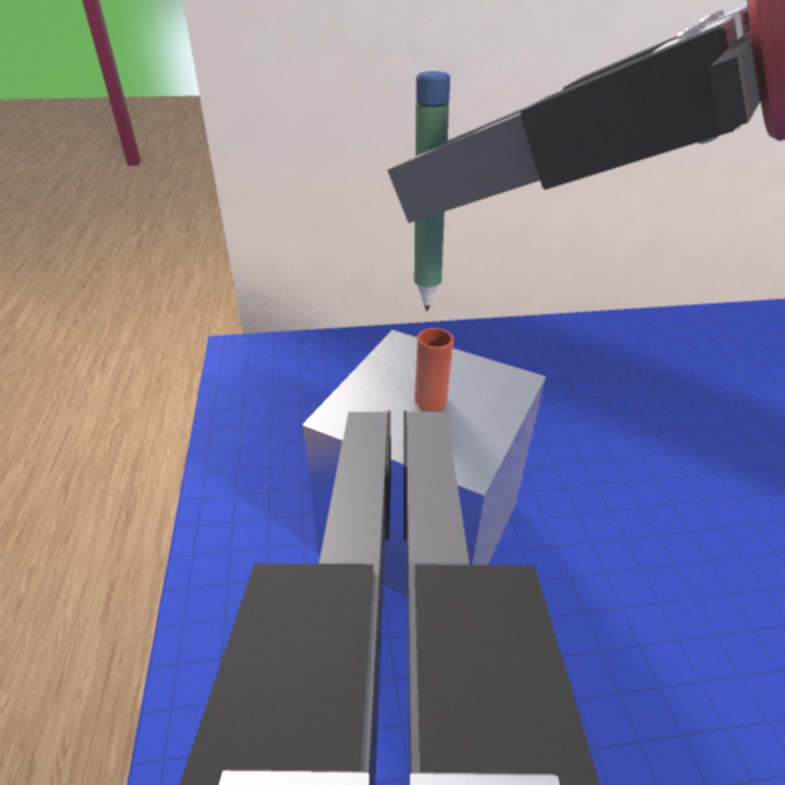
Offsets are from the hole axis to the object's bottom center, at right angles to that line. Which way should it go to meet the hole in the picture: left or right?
Right
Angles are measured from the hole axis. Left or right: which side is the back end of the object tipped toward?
Left
